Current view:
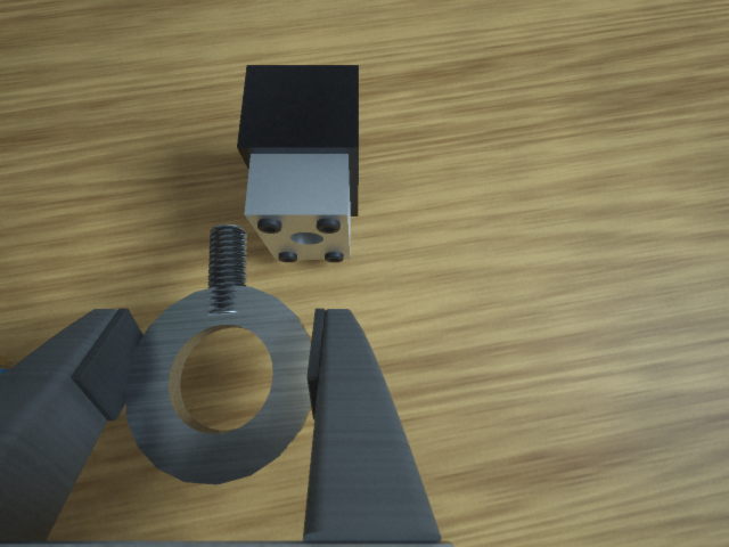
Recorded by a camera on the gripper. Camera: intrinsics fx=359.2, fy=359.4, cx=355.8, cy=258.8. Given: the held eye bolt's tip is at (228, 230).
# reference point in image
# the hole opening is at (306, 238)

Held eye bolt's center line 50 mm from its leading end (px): (223, 428)
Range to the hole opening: 11.2 cm
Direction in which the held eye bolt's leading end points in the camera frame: [-0.09, -0.95, 0.31]
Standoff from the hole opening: 2.3 mm
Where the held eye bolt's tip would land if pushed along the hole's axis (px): (229, 223)
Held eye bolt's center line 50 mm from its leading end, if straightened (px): (205, 429)
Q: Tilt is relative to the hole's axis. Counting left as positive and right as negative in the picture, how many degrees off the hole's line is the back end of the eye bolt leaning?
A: -5°
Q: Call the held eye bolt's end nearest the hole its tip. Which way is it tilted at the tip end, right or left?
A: left
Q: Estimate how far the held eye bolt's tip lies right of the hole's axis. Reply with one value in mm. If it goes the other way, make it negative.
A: -22.2
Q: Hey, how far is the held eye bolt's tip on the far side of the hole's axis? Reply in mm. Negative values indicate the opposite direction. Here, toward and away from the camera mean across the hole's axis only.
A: -6.6
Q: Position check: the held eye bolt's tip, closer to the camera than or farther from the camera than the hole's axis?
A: Closer
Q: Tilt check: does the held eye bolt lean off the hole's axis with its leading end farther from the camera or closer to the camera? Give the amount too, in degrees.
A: Farther, 1°
